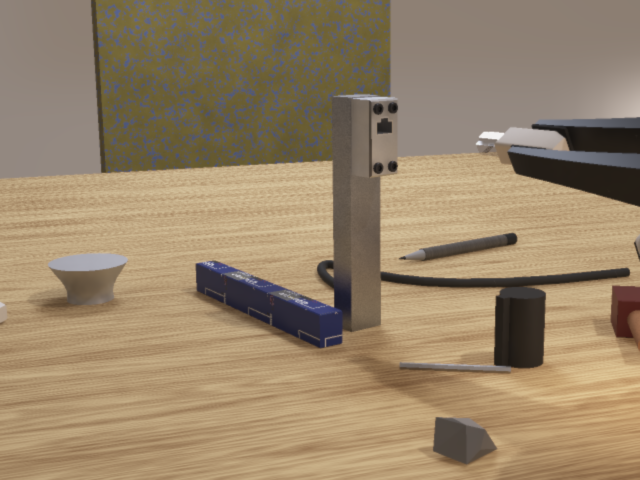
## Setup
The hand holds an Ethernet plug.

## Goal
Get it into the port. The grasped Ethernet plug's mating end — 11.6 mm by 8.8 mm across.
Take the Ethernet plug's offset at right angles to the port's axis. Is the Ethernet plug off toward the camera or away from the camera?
away from the camera

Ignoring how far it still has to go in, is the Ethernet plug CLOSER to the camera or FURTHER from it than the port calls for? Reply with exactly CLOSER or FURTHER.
FURTHER

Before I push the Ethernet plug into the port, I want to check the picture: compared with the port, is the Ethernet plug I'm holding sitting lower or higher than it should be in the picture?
lower

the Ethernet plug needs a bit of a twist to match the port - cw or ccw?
cw

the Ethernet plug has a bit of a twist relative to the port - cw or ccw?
ccw
